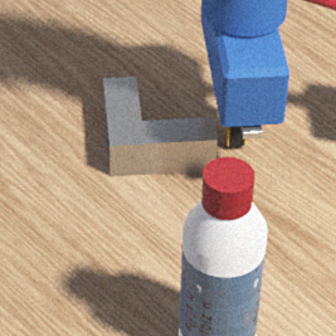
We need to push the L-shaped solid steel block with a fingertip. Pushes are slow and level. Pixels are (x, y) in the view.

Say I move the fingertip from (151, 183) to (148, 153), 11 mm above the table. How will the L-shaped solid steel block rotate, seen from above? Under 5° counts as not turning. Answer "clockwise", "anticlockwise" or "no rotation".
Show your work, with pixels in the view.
In the view, it goes mostly up.
The center of mass is at (145, 133). Projected to the push's height, it's at (145, 138).
The push's line passes through the center of mass.
Pushing up, through the center of mass, slides it with almost no turn.
Answer: no rotation
